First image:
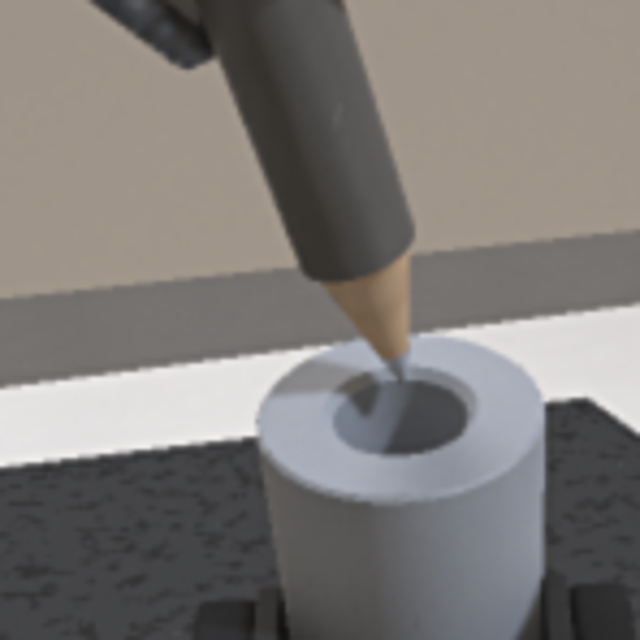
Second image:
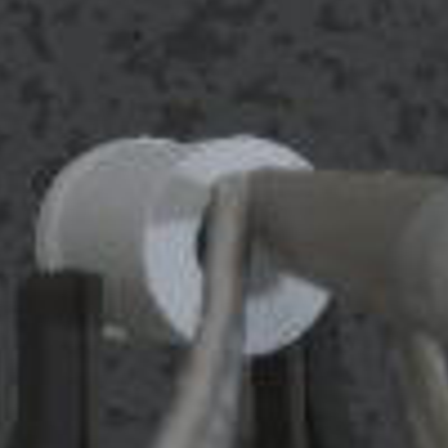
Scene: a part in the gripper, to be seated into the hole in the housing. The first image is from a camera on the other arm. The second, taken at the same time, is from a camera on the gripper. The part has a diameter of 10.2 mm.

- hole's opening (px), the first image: (400, 409)
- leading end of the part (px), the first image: (404, 379)
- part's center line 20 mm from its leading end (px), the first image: (331, 175)
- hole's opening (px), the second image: (245, 245)
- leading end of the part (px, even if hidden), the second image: (247, 208)
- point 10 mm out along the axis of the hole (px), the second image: (279, 247)
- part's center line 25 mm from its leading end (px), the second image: (287, 218)
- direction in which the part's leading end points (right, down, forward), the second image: [-0.21, 0.13, 0.97]
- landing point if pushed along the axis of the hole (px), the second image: (246, 208)
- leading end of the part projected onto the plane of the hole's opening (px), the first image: (404, 381)
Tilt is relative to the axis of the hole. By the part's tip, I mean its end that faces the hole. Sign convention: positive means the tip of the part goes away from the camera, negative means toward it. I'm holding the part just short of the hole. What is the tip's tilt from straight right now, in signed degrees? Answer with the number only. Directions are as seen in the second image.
13.0
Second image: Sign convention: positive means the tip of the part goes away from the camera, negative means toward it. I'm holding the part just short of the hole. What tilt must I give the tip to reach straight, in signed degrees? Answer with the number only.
-13.0
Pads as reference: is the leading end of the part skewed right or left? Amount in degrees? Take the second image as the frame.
11.9 degrees left
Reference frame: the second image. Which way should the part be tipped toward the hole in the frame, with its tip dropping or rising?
dropping
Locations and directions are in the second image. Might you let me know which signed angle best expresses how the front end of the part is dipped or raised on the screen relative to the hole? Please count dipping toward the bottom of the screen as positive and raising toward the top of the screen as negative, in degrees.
-2.7°
